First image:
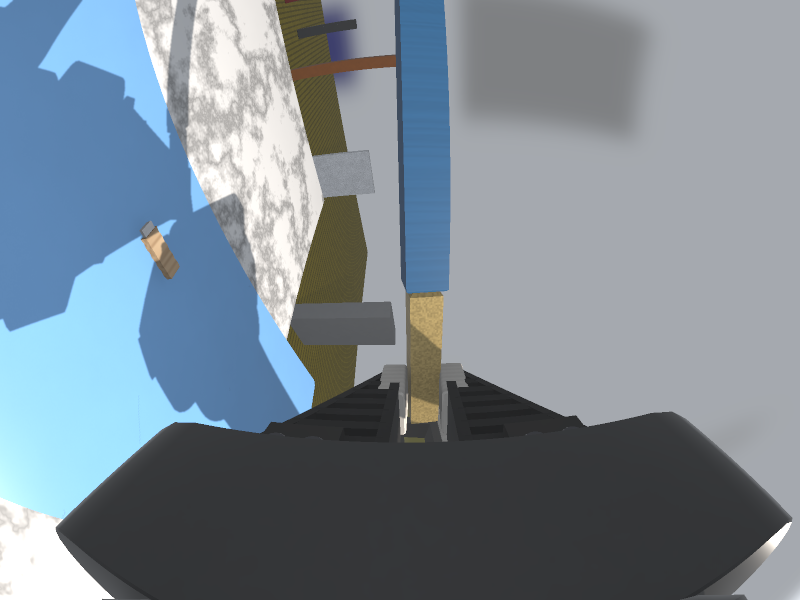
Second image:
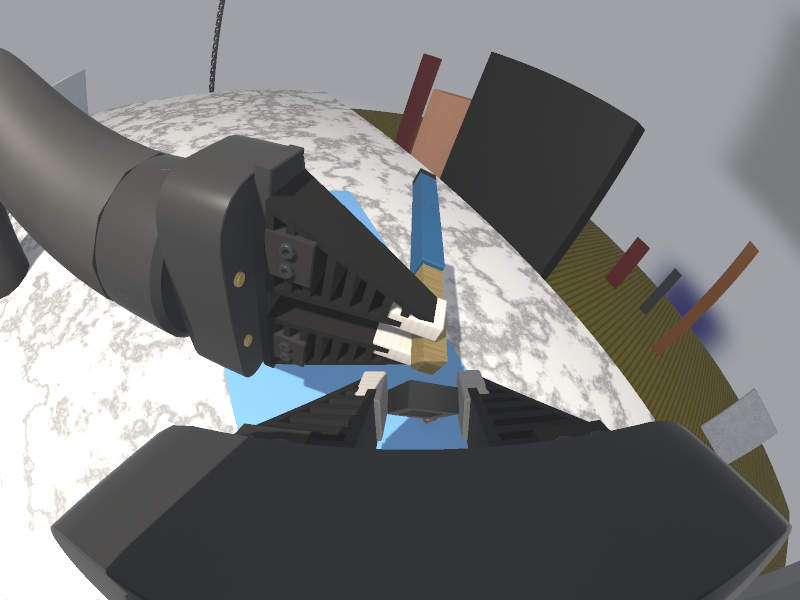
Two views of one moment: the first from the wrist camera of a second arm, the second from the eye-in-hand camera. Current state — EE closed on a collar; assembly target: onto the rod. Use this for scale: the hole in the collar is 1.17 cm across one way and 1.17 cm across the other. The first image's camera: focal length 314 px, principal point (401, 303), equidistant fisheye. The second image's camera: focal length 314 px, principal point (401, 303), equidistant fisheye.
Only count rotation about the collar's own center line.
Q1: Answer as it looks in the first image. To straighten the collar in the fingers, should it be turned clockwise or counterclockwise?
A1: Clockwise

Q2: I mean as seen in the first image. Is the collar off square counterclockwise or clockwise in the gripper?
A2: Counterclockwise

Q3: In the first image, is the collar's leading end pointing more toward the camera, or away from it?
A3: Toward
